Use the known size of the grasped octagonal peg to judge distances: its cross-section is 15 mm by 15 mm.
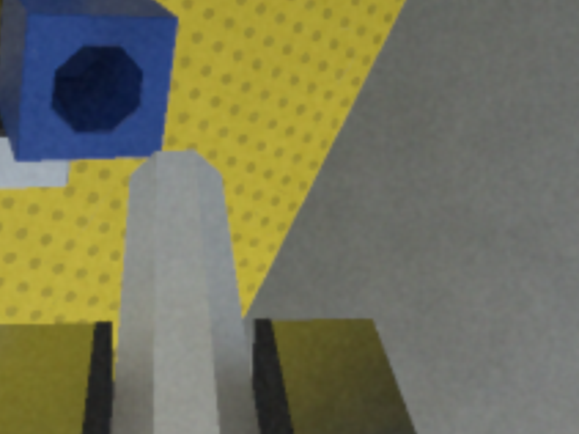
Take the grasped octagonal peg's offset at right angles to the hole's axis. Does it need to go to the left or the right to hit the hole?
left

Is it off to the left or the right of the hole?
right

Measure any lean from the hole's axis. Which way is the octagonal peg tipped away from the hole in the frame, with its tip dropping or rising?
rising

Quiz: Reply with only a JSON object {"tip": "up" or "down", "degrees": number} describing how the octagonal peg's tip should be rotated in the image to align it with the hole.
{"tip": "down", "degrees": 3}

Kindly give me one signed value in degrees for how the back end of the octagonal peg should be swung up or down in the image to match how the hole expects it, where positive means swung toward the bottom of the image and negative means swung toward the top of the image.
-3°

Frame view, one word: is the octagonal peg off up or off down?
down

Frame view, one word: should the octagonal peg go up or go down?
up

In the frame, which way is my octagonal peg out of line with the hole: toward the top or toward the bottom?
bottom

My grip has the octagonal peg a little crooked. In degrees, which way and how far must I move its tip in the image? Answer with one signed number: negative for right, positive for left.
19°

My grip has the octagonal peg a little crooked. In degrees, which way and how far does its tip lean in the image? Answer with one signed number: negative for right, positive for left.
-19°

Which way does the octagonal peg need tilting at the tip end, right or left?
Left
